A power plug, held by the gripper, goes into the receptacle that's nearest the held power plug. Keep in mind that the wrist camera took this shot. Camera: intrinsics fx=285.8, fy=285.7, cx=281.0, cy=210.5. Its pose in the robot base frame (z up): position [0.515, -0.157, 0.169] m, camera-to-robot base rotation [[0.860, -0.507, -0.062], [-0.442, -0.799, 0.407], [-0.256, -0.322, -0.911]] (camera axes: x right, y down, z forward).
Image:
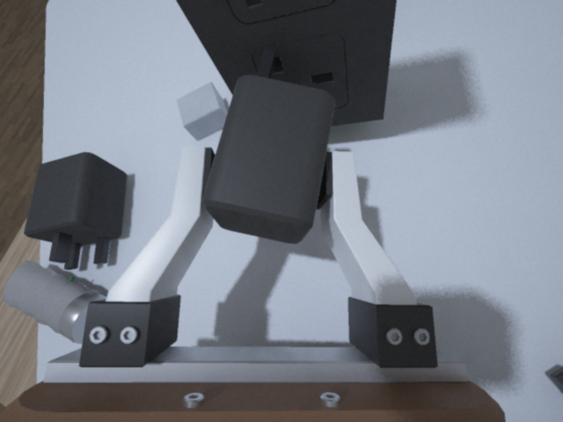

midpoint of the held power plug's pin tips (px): (292, 80)
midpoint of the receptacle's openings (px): (304, 82)
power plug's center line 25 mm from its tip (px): (279, 134)
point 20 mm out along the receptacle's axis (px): (304, 121)
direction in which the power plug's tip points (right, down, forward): [0.20, -0.94, 0.26]
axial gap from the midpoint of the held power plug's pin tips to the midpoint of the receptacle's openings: 3.0 mm
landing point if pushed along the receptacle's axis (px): (292, 74)
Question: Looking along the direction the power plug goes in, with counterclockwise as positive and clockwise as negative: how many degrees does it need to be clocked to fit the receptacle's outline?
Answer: 18.2°
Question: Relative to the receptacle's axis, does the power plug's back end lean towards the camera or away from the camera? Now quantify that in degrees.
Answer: 3.4 degrees away
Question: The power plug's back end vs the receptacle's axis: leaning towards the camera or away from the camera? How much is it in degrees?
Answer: 3.4 degrees away
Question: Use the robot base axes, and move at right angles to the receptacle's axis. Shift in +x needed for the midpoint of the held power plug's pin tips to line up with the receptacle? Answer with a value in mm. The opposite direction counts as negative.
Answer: +3.6
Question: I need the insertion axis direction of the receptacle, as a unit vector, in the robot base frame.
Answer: [0.48, 0.88, 0.00]
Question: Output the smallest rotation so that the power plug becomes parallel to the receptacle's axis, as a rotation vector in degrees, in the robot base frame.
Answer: [-1, 1, 11]
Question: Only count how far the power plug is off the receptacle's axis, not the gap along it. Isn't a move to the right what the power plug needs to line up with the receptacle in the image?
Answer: Yes
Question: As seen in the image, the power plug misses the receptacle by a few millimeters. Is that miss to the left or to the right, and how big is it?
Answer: To the left, 5.1 mm
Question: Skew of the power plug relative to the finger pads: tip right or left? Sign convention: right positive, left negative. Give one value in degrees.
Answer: +10.9
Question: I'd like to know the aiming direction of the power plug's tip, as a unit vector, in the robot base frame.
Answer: [0.64, 0.77, 0.02]
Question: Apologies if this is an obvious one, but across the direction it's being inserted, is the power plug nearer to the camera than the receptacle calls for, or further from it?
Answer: nearer
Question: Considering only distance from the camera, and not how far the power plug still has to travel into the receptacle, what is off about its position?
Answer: It is too close to the camera
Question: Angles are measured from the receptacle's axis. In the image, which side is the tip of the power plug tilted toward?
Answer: Right
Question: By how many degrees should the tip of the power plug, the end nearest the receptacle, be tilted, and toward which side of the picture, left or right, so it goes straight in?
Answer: 10.4° to the left
